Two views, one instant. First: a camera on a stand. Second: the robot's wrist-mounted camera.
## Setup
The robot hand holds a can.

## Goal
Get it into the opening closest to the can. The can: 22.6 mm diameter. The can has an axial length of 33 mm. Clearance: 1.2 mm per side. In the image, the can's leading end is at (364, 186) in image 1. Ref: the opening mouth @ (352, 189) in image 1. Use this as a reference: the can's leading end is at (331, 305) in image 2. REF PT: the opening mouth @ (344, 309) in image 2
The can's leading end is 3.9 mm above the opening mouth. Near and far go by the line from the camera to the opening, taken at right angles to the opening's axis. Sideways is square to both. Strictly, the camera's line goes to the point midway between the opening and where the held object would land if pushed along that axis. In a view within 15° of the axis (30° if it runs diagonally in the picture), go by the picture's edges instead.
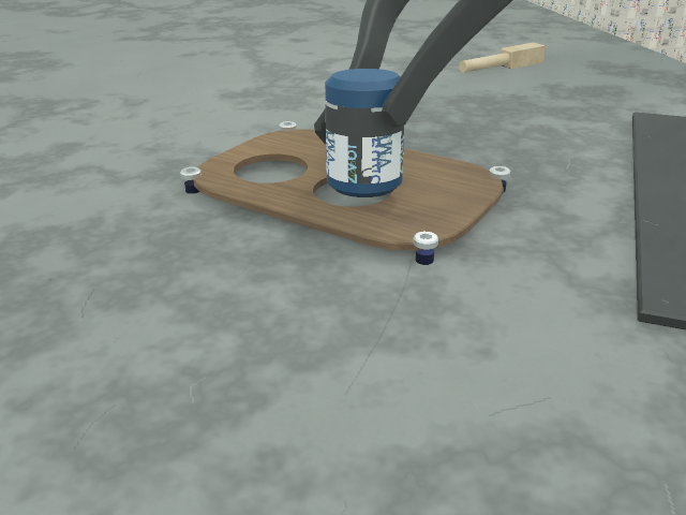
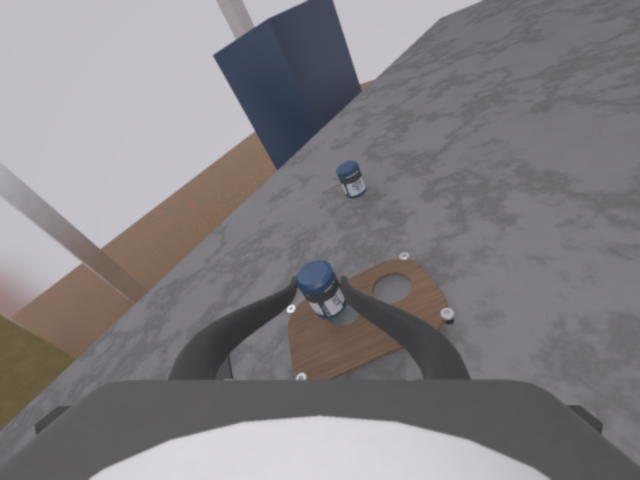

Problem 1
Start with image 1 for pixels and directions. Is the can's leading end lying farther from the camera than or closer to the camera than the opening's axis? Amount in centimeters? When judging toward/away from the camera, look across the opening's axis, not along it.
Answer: Closer, 0.67 cm

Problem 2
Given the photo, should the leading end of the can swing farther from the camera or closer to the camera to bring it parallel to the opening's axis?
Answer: Farther

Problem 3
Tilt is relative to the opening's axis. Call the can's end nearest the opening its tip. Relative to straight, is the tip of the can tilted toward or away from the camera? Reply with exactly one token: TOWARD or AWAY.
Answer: TOWARD

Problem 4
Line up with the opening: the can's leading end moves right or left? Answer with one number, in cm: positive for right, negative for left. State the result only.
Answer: -0.36

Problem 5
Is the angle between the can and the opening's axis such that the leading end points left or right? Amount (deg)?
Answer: 0°
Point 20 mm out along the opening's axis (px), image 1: (352, 127)
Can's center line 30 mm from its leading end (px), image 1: (365, 85)
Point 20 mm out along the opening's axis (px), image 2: (332, 289)
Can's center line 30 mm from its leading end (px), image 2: (314, 275)
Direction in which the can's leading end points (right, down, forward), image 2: [0.36, 0.71, 0.60]
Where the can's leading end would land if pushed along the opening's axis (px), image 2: (333, 309)
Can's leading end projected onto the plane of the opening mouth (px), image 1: (364, 198)

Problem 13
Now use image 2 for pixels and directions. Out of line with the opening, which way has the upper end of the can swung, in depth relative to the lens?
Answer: Toward the lens

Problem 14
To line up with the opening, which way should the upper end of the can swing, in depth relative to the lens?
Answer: Away from the lens
